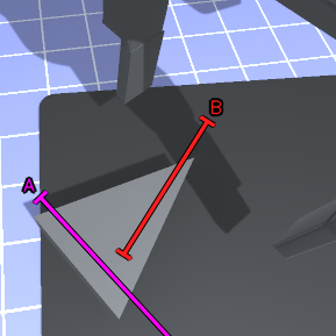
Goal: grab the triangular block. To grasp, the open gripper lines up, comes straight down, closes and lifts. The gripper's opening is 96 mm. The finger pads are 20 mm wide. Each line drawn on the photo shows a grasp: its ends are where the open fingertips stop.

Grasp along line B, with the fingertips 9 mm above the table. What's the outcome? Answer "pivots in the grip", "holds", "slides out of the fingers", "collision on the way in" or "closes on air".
collision on the way in
